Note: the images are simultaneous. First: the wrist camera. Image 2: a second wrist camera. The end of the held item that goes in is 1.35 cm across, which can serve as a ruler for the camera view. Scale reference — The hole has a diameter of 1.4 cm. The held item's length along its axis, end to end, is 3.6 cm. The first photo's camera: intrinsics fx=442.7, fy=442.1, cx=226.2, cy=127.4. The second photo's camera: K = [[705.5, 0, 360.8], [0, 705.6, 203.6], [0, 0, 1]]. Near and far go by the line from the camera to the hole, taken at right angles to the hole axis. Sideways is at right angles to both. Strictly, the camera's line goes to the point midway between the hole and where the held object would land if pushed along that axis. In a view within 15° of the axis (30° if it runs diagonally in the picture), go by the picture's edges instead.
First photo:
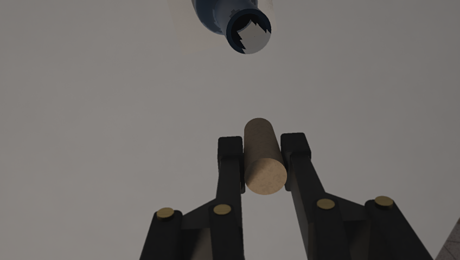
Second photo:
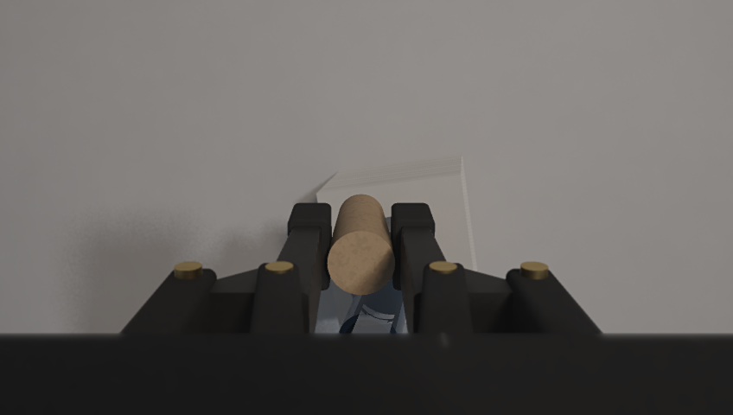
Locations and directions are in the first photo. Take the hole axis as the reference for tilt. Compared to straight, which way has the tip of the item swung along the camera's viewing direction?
Away from the camera
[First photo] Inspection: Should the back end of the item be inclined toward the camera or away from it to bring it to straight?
The back end should be inclined 6° away from the camera.
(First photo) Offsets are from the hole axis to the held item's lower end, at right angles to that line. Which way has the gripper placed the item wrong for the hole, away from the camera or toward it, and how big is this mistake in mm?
Away from the camera, 35.5 mm.
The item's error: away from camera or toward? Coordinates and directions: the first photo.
Away from the camera.
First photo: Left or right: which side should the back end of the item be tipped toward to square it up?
Right
